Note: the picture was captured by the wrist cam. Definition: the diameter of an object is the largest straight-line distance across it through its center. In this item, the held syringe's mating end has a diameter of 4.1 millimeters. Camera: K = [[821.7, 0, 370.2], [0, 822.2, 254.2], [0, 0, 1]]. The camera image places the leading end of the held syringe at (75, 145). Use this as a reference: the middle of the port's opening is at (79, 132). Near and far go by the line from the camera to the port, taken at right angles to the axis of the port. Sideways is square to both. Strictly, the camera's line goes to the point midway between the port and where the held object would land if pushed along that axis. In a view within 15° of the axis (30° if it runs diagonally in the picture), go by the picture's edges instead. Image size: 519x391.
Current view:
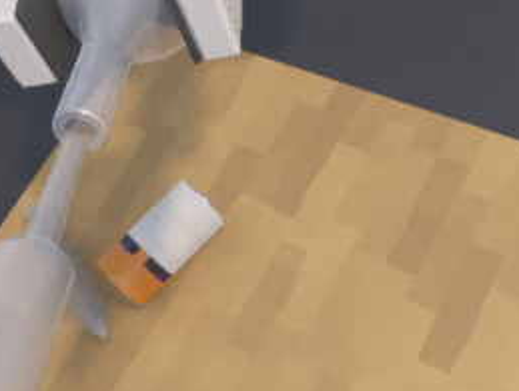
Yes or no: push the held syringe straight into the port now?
No. Move the held syringe 8 mm further from the camera. Then slide it straight in.
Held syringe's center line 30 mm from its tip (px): (17, 306)
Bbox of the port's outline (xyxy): [62, 118, 96, 145]
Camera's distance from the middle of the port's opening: 13.8 cm
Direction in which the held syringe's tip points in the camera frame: [-0.04, -0.70, 0.71]
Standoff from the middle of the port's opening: 13 mm
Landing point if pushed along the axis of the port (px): (94, 91)
